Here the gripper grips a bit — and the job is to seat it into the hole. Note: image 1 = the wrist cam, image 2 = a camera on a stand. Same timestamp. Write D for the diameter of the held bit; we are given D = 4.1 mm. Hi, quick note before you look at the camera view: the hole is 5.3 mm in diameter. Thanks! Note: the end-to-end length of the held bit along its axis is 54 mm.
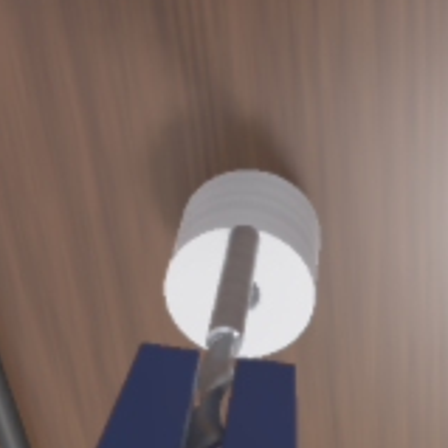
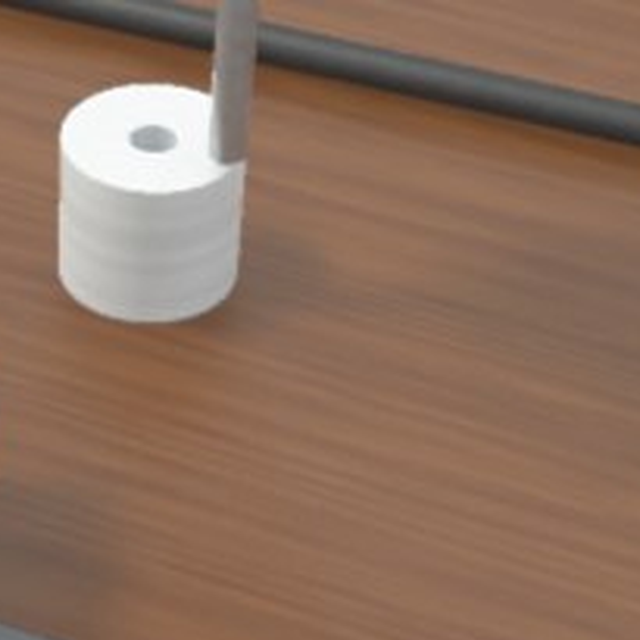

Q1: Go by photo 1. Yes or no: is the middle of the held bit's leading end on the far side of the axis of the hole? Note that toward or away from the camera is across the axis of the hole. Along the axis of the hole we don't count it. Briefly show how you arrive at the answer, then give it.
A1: Photo 1: leading end at (244, 238), hole at (239, 294)
Photo 2: leading end at (226, 156), hole at (153, 137)
Let g be the gap along the axis, d the offset away from photo 1's camera, and s the offset to the right in photo 1
s ≈ -0.7 mm
In photo 1 it looks -7.0 mm out along the axis: 0.52 g + 0.85 d = -7.0
In photo 2 it looks -1.6 mm out along the axis: 0.83 g + 0.34 d - 0.44 s = -1.6
Solving: g = 1.4 mm, d = -9.1 mm
=> No
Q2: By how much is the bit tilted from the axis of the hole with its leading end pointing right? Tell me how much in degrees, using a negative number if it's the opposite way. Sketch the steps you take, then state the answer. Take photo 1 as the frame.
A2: Leading end at (244, 238)
30 mm back along its center line: (218, 373)
If it were straight, that would be at (218, 375)
The difference has a component of 1.1 px left
At about 9.51 px/mm, that's 1.1 / 9.51 = 0.1 mm
Its rear end leans asin(0.1 / 30) = 0° that way
=> 0
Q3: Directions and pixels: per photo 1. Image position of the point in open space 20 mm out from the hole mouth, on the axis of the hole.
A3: (223, 383)
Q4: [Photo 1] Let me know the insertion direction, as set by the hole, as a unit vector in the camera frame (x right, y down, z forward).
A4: [0.07, -0.61, 0.79]
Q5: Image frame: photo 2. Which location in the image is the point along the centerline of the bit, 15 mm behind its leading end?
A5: (237, 25)
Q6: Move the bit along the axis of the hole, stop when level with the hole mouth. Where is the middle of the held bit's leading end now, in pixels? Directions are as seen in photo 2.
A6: (225, 167)
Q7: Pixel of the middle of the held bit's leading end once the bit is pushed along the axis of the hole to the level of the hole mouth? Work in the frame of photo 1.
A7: (245, 233)
